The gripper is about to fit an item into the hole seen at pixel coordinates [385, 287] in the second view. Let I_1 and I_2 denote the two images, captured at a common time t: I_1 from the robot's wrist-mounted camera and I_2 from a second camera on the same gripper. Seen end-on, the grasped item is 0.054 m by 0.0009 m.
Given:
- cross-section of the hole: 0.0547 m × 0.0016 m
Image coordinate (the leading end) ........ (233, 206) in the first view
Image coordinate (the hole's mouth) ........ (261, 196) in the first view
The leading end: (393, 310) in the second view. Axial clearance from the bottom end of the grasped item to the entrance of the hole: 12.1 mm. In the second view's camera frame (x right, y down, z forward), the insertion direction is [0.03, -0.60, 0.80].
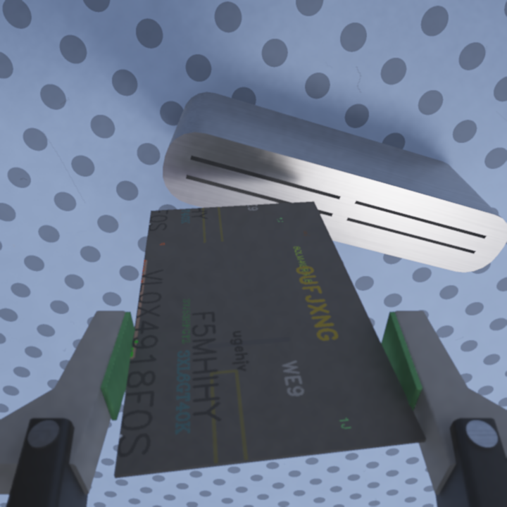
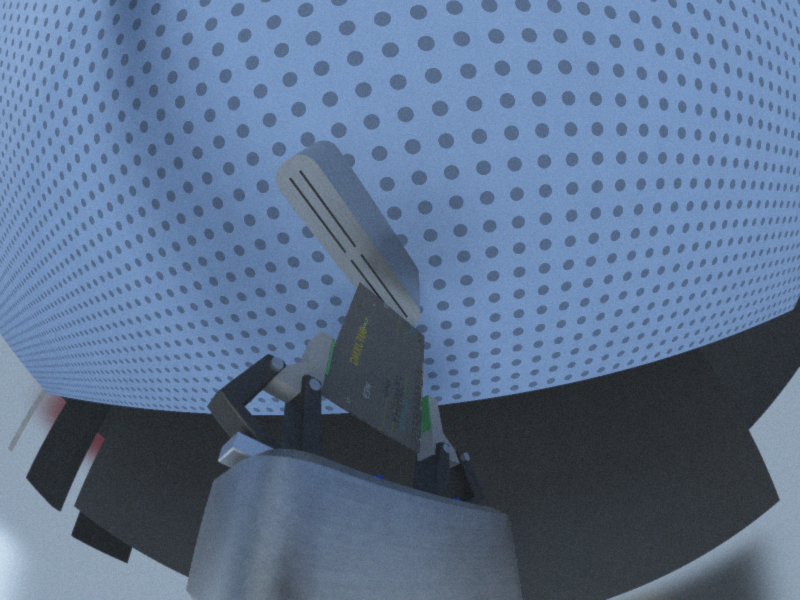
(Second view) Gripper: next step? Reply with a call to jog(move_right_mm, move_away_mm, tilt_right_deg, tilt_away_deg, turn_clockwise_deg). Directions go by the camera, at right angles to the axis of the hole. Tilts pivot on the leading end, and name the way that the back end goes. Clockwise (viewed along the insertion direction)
jog(-6.1, -7.7, 4, 5, 17)
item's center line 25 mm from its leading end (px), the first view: (241, 250)
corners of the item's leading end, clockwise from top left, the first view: (155, 210), (310, 201), (309, 203), (155, 212)
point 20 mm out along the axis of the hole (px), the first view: (263, 225)
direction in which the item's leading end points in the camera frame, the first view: [-0.12, -0.59, 0.80]
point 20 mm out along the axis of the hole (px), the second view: (383, 307)
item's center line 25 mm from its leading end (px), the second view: (388, 335)
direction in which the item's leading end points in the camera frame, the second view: [0.08, -0.52, 0.85]
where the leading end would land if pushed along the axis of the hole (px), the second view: (394, 298)
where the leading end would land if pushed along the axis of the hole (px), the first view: (234, 190)

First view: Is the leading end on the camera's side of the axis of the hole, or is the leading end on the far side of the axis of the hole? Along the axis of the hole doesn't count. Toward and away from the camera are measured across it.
camera's side

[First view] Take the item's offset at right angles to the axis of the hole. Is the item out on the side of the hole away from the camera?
No

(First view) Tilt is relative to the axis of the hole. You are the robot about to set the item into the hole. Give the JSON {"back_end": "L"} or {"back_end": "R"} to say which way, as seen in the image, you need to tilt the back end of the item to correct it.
{"back_end": "L"}

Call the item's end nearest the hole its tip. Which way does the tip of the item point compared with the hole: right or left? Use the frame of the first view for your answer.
Left

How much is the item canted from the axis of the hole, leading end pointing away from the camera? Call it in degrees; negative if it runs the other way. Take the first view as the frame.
-2

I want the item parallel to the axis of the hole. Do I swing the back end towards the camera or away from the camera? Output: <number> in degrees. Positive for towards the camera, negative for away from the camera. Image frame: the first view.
2
